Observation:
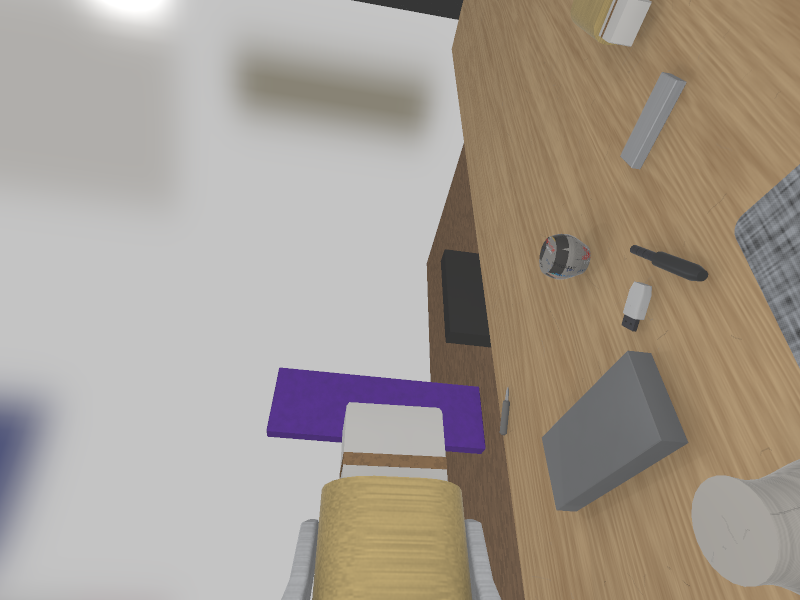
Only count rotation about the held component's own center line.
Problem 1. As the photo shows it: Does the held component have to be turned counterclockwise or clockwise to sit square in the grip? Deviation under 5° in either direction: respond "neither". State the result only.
Counterclockwise
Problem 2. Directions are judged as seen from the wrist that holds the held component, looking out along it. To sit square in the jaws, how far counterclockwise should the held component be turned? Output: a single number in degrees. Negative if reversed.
8.7
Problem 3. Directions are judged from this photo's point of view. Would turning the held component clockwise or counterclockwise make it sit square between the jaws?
Counterclockwise
